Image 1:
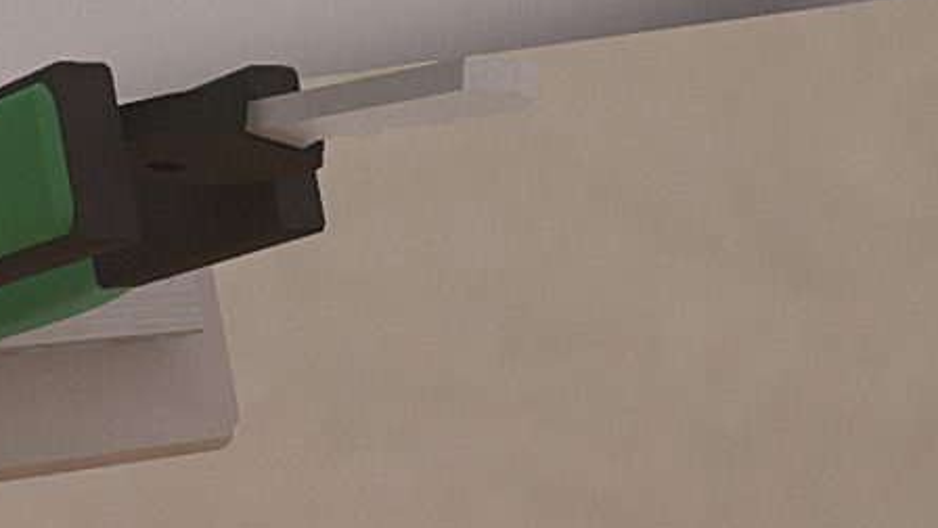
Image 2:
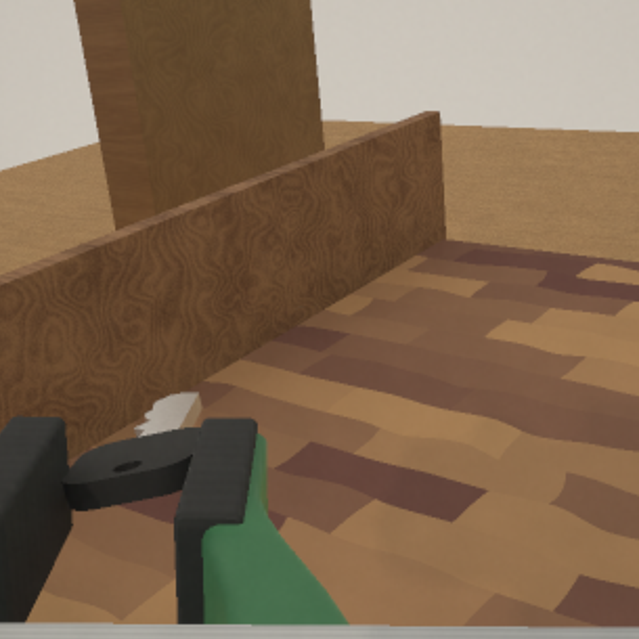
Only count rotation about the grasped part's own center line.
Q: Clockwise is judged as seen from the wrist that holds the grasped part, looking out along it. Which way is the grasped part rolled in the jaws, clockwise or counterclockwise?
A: counterclockwise
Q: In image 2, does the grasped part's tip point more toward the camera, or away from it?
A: away
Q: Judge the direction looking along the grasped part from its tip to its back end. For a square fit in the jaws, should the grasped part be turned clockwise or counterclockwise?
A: counterclockwise
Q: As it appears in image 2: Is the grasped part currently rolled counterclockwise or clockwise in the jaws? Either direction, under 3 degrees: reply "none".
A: counterclockwise
